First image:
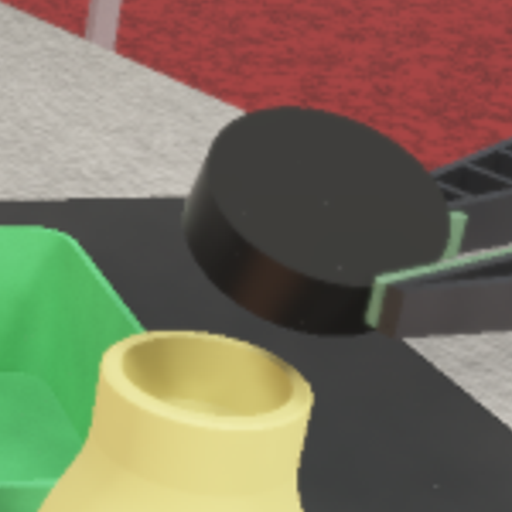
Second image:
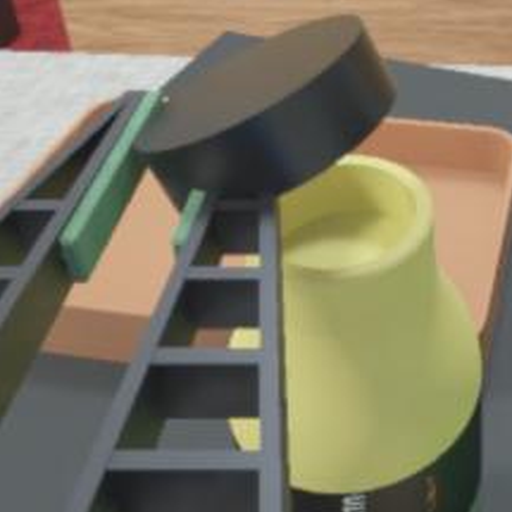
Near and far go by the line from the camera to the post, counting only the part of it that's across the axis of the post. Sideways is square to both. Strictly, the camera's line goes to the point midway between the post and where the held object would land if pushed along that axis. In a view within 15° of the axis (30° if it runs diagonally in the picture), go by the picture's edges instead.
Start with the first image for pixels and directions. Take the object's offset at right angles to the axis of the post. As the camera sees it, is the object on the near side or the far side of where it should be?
the far side
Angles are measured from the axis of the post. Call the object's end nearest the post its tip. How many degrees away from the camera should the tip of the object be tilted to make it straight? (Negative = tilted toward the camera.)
-23°
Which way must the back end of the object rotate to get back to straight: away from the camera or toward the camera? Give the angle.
Away from the camera, 23°
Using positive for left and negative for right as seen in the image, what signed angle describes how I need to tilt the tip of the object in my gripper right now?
-12°
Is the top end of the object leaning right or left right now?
Right
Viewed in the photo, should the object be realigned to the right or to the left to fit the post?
Left
